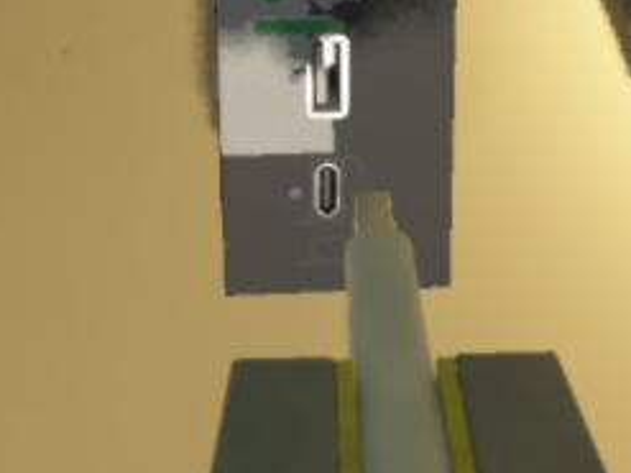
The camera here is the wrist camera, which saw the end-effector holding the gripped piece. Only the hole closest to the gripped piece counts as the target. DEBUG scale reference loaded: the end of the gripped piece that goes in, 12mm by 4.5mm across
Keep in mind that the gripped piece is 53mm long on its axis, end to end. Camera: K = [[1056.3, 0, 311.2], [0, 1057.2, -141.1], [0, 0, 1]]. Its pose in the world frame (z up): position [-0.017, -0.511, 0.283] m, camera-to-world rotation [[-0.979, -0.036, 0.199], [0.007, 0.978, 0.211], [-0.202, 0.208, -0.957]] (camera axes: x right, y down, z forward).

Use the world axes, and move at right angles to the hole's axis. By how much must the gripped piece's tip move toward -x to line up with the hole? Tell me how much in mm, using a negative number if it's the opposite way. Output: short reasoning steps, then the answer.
Move to the right ≈ -2.3 mm, along [-0.95, -0.16, -0.25]
Move away from the viewer ≈ -4.7 mm, along [-0.16, 0.99, -0.04]
x: -2.3 × -0.95 + -4.7 × -0.16 = 2.9 mm
So: -2.9
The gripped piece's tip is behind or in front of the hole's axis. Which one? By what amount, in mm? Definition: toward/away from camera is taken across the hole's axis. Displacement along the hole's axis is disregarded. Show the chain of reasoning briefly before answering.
Tip at (372, 234), hole at (327, 77)
Gap along the axis ≈ 39.0 mm
Pushed straight in, it lands at (346, 101)
Its miss has a component of 26.9 px away from the viewer
Scale that way ≈ 5.71 px/mm
Offset = 26.9 / 5.71 = 4.7 mm
So: 4.7 mm behind
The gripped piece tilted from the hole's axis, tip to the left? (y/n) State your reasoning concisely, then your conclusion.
Tip at (372, 234)
30 mm back along its center line: (391, 402)
If it were straight, that would be at (405, 402)
The difference has a component of 13.7 px to the left
At about 10.06 px/mm, that's 13.7 / 10.06 = 1.4 mm
Its rear end leans asin(1.4 / 30) = 3° that way, so its tip points to the right
So: No
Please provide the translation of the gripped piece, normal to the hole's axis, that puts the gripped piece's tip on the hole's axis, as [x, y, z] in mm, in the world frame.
[3.0, -4.3, 0.8]
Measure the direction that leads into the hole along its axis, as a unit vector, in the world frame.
[0.25, 0.00, -0.97]
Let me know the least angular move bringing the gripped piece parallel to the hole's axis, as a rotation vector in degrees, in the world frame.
[0, -3, 0]
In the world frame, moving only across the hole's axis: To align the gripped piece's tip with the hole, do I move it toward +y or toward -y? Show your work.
Move to the right ≈ -2.3 mm, along [-0.95, -0.16, -0.25]
Move away from the viewer ≈ -4.7 mm, along [-0.16, 0.99, -0.04]
y: -2.3 × -0.16 + -4.7 × 0.99 = -4.3 mm
So: -y
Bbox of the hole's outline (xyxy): [310, 40, 342, 113]
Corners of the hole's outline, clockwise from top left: (310, 41), (342, 40), (342, 112), (311, 113)
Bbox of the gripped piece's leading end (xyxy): [353, 190, 390, 276]
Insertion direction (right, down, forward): [-0.05, -0.21, 0.98]
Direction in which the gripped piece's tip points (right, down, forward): [-0.01, -0.21, 0.98]
